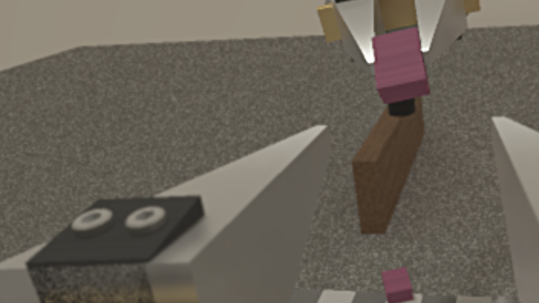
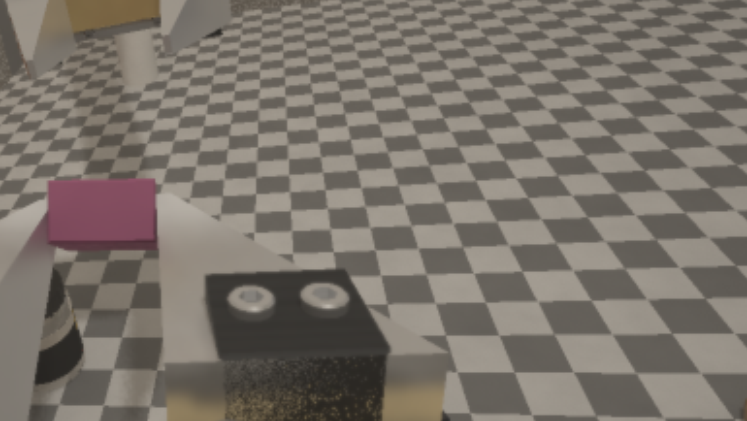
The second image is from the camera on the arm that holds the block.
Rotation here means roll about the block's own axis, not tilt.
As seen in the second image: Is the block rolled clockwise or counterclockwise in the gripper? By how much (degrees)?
1.9 degrees clockwise
